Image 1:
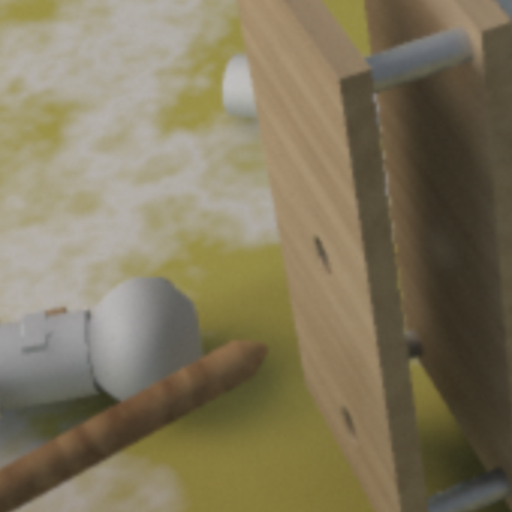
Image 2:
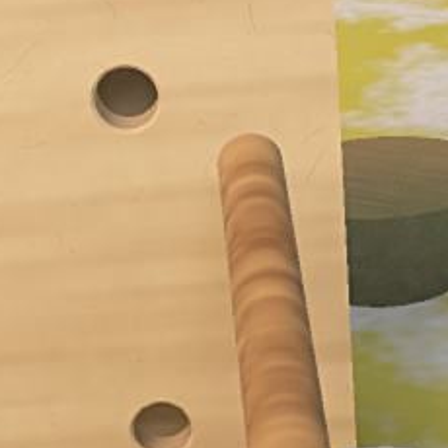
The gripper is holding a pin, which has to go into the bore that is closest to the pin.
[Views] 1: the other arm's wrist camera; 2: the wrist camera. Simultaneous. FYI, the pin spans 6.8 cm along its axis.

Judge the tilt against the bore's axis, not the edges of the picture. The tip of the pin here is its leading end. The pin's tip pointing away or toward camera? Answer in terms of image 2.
toward

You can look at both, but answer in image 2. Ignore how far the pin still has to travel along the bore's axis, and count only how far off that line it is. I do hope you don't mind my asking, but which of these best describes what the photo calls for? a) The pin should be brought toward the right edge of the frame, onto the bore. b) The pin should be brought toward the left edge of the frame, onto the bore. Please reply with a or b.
b

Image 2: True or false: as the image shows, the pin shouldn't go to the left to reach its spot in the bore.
False

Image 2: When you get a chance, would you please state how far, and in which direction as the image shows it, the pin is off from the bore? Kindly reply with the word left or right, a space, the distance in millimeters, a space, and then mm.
right 12 mm

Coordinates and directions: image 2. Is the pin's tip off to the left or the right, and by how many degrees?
The left, 4°

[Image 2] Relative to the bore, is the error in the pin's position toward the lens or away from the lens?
Toward the lens

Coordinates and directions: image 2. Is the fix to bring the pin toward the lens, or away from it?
Away from the lens, 1 mm.

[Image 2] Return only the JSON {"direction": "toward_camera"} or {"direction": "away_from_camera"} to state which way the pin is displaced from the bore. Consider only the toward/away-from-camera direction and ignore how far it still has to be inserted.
{"direction": "toward_camera"}
